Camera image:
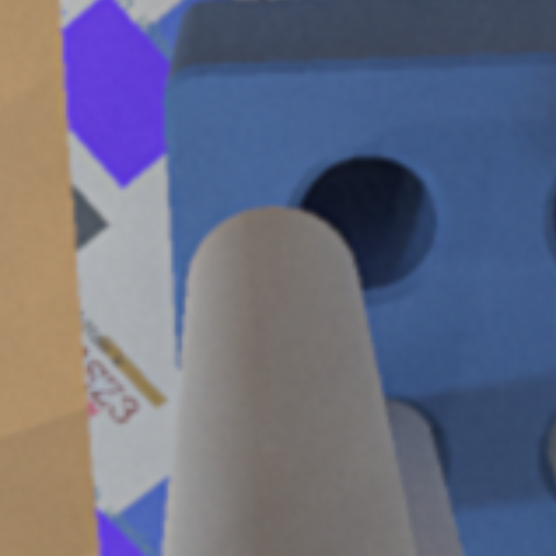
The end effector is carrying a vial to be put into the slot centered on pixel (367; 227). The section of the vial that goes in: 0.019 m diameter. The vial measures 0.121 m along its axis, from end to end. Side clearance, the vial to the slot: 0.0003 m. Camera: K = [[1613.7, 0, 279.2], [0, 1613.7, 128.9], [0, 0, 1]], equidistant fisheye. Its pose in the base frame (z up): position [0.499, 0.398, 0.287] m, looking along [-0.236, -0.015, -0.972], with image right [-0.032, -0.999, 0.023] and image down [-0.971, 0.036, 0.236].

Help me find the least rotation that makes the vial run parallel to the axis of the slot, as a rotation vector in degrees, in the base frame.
[0, 0, 0]

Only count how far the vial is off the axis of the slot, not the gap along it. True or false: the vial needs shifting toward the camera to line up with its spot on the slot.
False

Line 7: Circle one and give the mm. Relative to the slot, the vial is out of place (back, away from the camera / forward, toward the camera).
Forward, toward the camera, 8 mm

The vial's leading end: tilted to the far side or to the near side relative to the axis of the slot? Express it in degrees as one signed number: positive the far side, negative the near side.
0

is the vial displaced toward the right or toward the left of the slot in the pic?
toward the left

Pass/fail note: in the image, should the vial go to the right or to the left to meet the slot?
To the right

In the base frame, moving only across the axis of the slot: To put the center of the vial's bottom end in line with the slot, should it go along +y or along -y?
-y
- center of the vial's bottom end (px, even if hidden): [272, 285]
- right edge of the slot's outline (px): [437, 215]
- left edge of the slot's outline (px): [298, 238]
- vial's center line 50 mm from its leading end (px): [284, 483]
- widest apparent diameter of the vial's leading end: 152 px
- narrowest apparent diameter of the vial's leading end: 143 px
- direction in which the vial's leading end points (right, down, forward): [-0.02, -0.24, 0.97]
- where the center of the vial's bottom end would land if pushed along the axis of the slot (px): [266, 185]
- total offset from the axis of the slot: 15 mm
